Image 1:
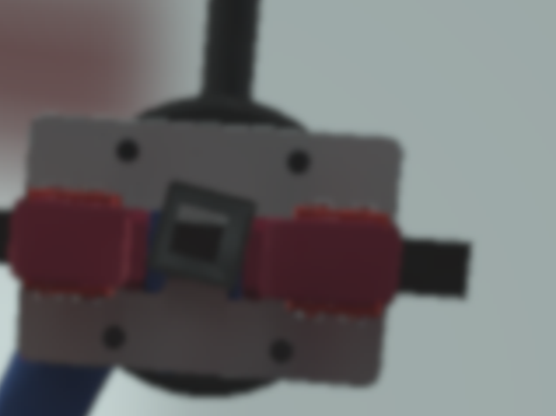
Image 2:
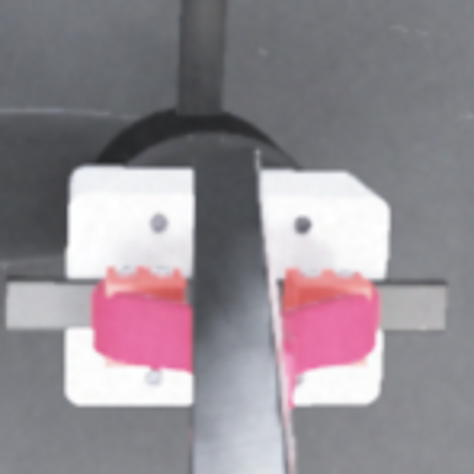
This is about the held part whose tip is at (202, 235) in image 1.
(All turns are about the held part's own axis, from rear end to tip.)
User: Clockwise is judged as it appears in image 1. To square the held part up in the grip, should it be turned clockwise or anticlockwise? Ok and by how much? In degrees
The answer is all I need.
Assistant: 11° anticlockwise

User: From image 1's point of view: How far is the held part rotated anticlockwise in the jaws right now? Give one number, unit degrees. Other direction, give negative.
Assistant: -11

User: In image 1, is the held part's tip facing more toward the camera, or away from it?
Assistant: Toward
